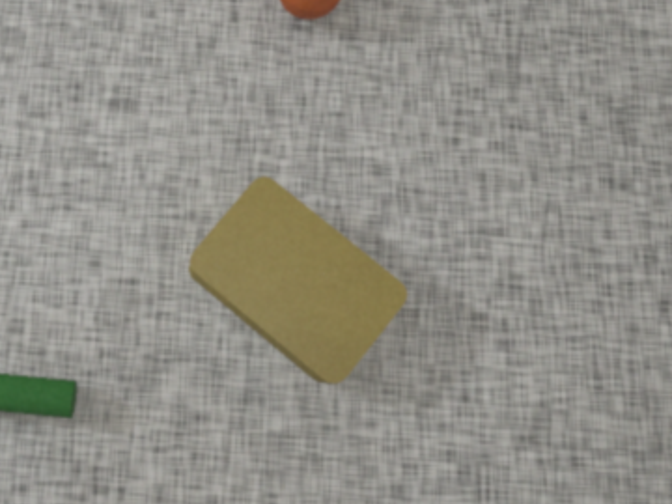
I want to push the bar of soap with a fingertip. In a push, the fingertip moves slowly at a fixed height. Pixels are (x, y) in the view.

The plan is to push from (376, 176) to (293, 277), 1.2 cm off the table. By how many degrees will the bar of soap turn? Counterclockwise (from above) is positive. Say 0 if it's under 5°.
0

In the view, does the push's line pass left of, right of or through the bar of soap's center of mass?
Through it

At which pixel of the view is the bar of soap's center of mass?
(293, 280)
